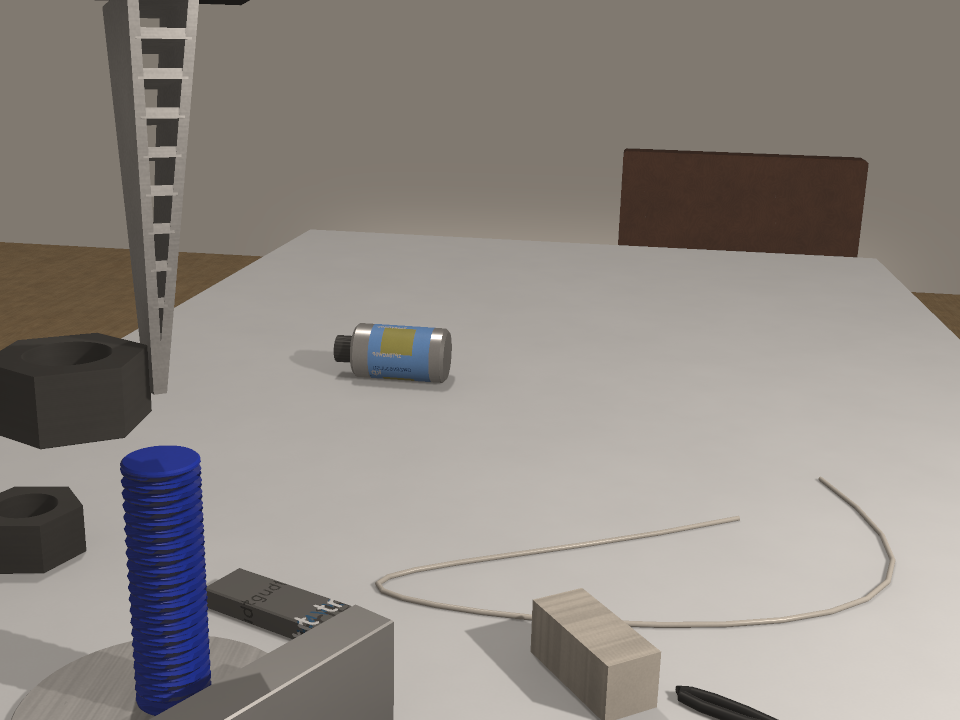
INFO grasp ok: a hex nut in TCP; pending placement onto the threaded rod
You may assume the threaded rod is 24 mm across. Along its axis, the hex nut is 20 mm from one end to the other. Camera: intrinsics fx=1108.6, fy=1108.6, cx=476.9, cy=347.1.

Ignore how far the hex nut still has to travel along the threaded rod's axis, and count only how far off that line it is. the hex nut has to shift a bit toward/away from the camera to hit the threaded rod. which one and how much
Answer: away, 1.7 mm
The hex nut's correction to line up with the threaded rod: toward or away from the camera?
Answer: Away
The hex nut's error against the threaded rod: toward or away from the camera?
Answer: Toward
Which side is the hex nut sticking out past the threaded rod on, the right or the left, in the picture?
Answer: left
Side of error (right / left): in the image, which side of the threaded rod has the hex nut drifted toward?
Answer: Left
